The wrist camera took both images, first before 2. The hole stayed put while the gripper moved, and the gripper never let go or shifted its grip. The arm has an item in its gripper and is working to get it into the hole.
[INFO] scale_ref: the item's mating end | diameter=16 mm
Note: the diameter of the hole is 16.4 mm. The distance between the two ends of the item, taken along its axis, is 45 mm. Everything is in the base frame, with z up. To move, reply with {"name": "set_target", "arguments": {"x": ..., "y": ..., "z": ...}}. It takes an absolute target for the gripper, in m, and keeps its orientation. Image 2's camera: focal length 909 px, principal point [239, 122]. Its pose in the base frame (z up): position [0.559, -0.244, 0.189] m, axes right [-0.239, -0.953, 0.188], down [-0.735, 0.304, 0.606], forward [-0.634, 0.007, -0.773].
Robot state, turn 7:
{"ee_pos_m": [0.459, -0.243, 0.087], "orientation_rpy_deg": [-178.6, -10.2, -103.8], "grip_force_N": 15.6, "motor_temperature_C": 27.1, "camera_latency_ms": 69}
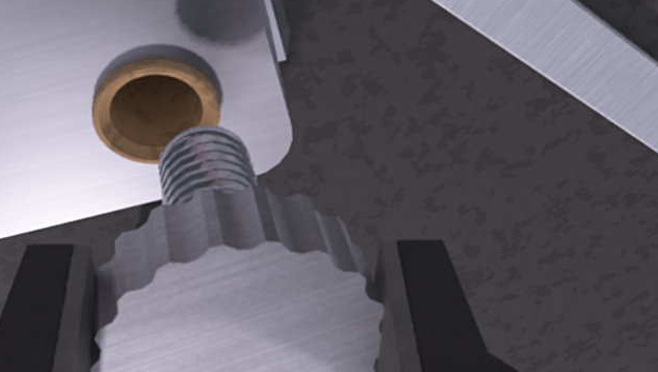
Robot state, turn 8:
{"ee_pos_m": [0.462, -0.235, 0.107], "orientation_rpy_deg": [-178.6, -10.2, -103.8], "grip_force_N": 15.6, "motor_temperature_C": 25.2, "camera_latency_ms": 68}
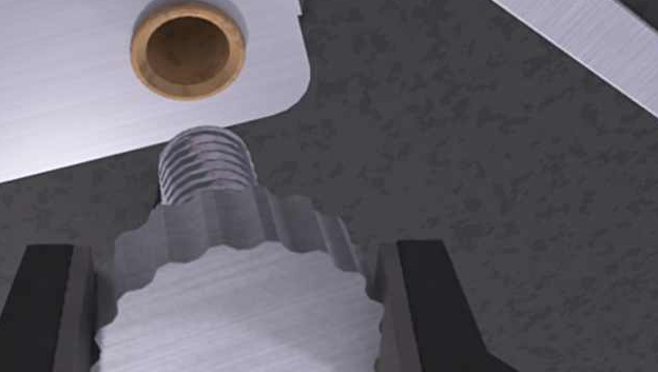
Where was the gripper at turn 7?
[0.459, -0.243, 0.087]
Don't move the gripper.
{"name": "set_target", "arguments": {"x": 0.462, "y": -0.235, "z": 0.107}}
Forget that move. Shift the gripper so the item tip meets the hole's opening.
{"name": "set_target", "arguments": {"x": 0.464, "y": -0.237, "z": 0.078}}
